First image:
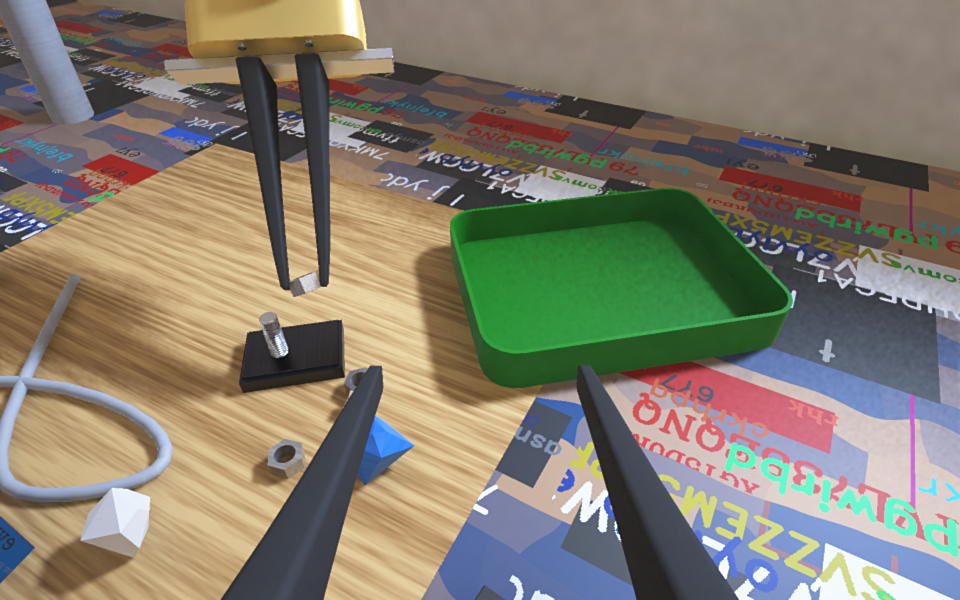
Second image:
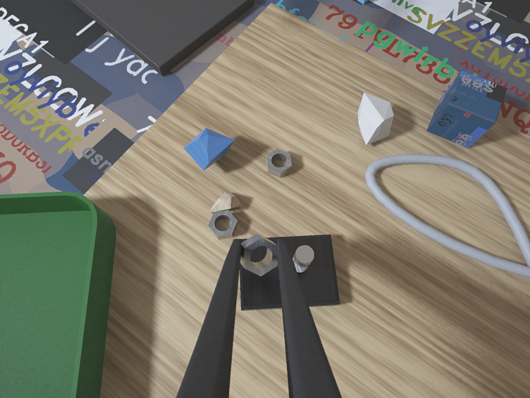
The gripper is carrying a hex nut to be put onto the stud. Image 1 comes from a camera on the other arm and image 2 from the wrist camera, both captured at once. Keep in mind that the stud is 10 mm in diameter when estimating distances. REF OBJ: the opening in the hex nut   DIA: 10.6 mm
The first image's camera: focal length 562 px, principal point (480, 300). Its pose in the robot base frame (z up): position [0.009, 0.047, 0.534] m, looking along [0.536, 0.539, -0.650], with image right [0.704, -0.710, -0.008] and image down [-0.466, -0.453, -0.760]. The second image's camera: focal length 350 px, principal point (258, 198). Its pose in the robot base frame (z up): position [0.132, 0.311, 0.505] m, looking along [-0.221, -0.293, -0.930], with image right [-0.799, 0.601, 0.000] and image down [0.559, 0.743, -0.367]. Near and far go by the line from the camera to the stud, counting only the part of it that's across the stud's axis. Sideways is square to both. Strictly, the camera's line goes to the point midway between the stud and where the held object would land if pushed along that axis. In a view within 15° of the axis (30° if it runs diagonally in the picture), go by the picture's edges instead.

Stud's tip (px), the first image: (267, 317)
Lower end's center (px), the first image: (309, 290)
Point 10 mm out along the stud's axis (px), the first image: (263, 303)
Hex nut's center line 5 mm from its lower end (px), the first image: (305, 282)
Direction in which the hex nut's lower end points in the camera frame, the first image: [0.35, 0.92, 0.20]
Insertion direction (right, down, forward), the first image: [0.01, 0.76, 0.65]
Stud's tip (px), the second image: (305, 254)
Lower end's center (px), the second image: (256, 251)
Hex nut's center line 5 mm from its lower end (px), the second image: (259, 254)
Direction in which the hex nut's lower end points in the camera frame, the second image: [-0.27, -0.15, 0.95]
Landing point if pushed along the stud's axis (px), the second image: (256, 257)
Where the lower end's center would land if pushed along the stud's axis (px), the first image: (314, 310)
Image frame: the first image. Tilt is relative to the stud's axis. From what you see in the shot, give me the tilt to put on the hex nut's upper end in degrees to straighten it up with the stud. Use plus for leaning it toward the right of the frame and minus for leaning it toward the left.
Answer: 7.2°
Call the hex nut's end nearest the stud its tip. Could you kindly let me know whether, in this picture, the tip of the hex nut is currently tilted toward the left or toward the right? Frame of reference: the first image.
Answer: The tip is tilted toward the right.
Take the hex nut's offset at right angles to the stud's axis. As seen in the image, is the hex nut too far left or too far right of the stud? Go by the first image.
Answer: Too far right
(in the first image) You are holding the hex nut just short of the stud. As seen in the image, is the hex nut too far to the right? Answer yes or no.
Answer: Yes
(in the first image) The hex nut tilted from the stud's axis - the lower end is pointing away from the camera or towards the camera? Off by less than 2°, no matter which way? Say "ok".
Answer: Towards
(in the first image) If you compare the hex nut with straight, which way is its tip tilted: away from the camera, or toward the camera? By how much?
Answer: Toward the camera, 33.2 degrees
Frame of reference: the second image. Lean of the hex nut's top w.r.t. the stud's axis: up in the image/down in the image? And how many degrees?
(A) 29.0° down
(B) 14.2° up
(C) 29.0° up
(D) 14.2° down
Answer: A
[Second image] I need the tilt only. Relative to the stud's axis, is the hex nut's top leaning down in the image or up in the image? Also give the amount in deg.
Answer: Down, 29.0°
